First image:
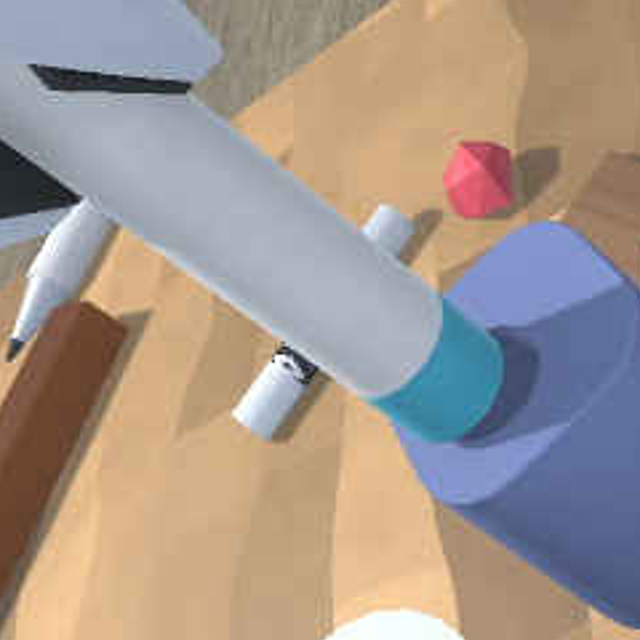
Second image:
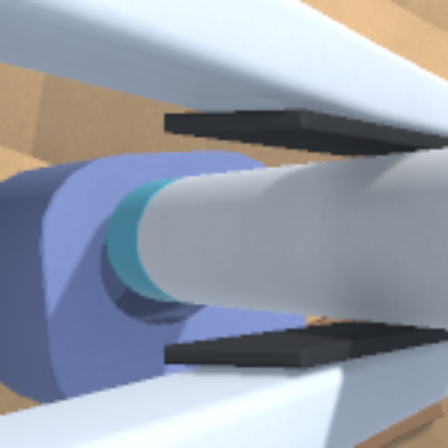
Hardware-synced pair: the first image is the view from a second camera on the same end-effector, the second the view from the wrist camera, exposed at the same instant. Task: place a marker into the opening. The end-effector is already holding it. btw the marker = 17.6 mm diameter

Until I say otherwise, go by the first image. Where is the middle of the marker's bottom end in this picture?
(457, 389)
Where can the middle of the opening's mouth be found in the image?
(487, 380)
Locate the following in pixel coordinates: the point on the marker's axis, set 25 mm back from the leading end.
(336, 296)
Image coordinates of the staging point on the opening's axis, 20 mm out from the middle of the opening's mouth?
(393, 307)
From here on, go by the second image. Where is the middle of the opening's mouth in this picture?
(163, 263)
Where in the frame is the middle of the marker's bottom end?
(166, 240)
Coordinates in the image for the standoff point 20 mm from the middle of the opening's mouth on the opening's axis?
(215, 265)
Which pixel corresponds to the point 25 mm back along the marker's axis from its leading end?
(234, 239)
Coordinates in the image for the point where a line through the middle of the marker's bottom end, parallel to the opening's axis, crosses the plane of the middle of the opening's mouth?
(160, 240)
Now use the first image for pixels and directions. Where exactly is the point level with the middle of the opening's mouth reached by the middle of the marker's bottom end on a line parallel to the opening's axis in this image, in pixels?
(470, 398)
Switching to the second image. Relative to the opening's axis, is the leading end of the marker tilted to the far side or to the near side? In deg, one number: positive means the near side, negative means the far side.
-0.2
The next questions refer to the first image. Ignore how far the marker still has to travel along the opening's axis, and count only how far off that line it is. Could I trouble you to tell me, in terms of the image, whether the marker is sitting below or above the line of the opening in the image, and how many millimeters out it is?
Below, 3.4 mm
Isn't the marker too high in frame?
No
